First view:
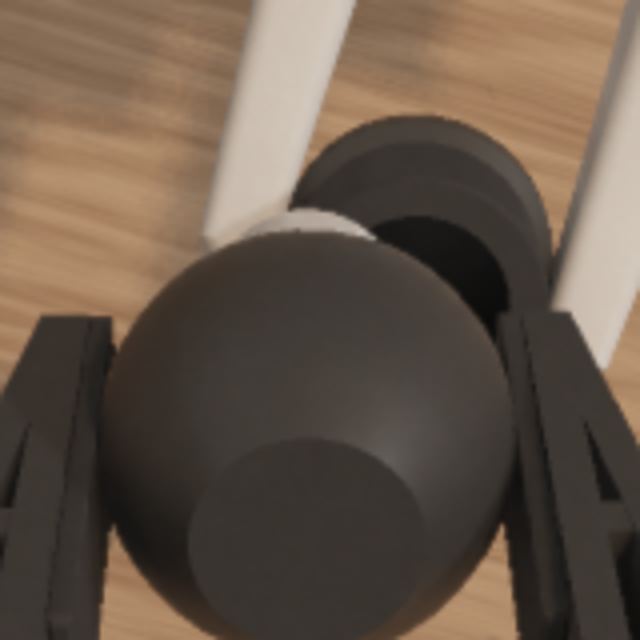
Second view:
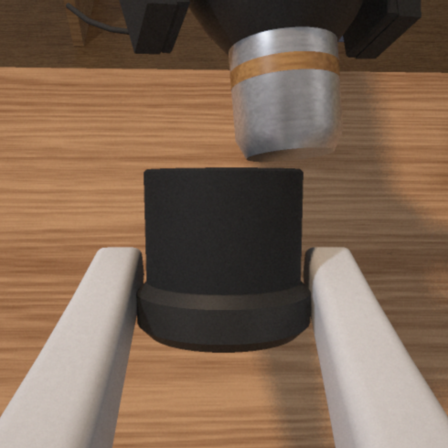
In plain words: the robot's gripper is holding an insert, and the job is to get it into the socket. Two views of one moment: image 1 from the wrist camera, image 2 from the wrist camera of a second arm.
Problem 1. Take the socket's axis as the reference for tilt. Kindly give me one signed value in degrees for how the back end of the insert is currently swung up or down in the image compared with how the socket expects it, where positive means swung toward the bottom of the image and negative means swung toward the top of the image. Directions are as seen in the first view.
+6°
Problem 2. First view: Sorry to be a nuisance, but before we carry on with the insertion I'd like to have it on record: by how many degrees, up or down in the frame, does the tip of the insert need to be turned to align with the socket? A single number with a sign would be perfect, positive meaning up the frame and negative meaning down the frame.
-6°
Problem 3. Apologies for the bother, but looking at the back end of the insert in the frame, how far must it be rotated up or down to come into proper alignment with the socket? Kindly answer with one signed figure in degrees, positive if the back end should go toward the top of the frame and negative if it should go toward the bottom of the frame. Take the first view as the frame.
+6°
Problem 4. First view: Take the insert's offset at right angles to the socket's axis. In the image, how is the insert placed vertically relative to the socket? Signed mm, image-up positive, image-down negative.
+2.4 mm
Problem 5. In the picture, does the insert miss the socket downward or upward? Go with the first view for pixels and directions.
It misses upward in the picture.
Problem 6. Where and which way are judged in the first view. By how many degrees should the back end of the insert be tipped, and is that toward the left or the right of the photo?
3°, toward the left.
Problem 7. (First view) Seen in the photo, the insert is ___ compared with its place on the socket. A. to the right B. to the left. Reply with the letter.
B
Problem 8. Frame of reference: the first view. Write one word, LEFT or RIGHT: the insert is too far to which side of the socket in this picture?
LEFT
